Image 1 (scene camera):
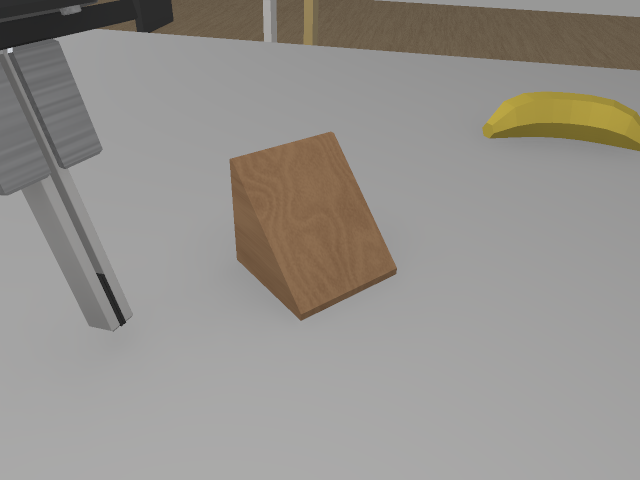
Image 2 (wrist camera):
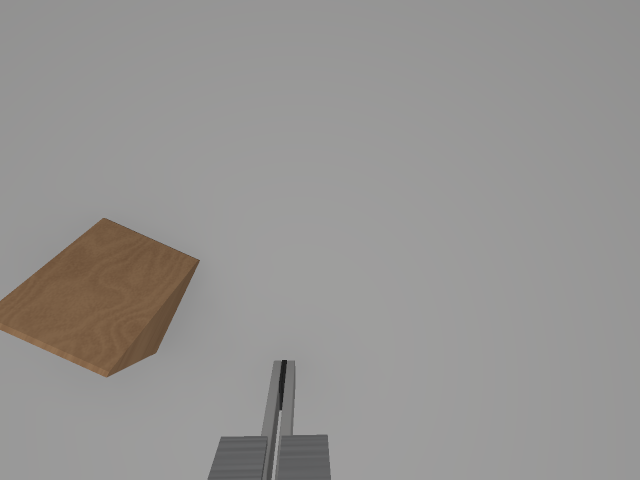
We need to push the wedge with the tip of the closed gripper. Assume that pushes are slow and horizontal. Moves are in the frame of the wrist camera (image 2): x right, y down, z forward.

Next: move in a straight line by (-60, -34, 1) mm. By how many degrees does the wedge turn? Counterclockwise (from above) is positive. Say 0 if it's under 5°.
10

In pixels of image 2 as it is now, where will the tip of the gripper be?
(144, 291)

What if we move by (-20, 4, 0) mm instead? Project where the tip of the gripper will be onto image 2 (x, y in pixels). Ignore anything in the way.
(237, 382)

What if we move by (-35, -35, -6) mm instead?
(196, 292)
